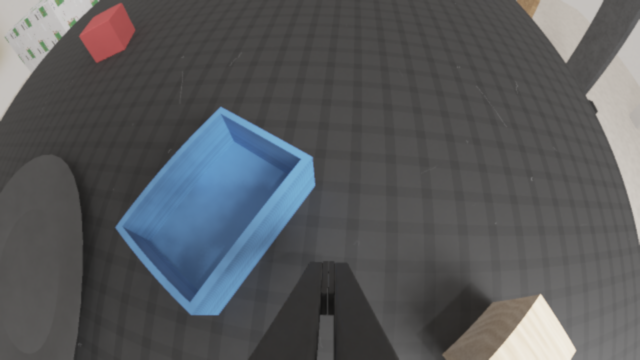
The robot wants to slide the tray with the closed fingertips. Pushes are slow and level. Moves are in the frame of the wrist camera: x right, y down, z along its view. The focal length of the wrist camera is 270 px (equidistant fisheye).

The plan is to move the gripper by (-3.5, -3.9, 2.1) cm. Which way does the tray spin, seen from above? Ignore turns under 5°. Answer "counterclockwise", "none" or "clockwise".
counterclockwise

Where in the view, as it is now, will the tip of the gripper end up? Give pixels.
(259, 184)

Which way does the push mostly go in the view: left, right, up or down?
up

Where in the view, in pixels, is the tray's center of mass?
(217, 209)
